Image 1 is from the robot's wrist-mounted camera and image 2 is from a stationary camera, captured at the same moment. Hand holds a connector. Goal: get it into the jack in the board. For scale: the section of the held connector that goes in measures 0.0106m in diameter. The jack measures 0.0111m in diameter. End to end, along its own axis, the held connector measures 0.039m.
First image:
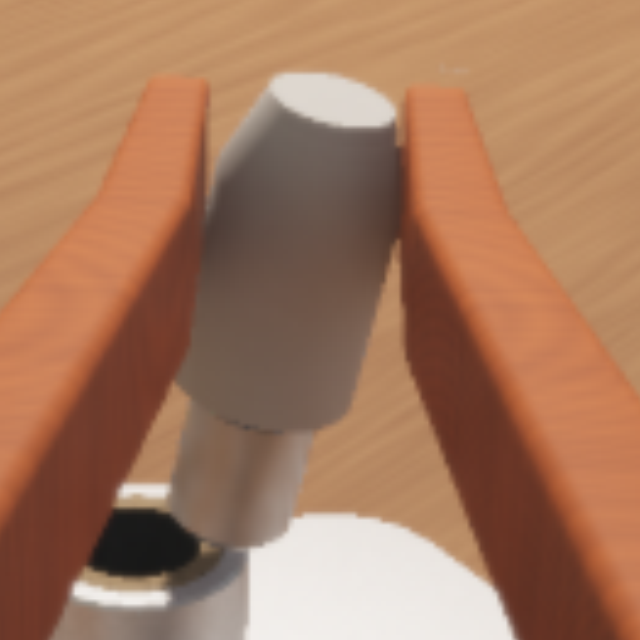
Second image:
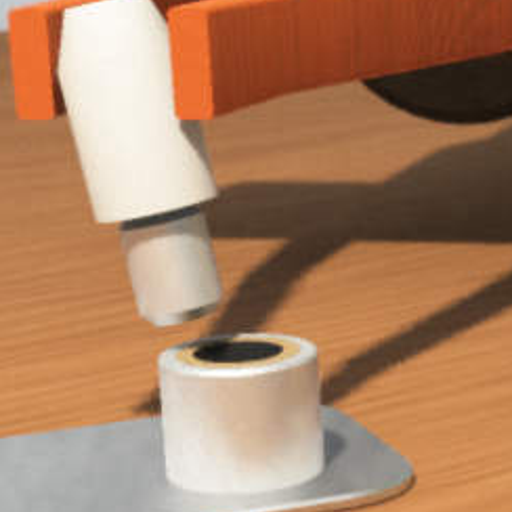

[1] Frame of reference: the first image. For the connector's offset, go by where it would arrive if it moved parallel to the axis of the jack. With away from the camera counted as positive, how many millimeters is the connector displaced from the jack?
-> -2.8 mm
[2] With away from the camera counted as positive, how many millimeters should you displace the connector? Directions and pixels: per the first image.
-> 2.8 mm
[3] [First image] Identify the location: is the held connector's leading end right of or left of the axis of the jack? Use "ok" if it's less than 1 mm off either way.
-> right
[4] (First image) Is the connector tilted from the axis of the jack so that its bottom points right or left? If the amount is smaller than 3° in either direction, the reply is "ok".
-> left
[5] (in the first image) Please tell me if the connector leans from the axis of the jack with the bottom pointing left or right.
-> left
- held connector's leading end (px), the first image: [224, 524]
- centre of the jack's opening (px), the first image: [135, 542]
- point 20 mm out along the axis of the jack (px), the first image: [138, 331]
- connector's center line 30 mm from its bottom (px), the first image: [305, 206]
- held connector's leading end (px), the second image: [185, 318]
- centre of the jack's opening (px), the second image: [238, 352]
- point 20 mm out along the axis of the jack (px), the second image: [227, 190]
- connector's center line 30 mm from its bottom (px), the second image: [124, 78]
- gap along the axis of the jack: 3.5 mm
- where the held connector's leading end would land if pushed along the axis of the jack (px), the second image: [187, 345]
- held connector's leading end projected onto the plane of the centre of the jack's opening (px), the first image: [223, 561]
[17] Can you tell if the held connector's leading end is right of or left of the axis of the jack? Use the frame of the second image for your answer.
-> left
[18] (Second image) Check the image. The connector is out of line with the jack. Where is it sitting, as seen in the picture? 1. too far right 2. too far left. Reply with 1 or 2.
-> 2
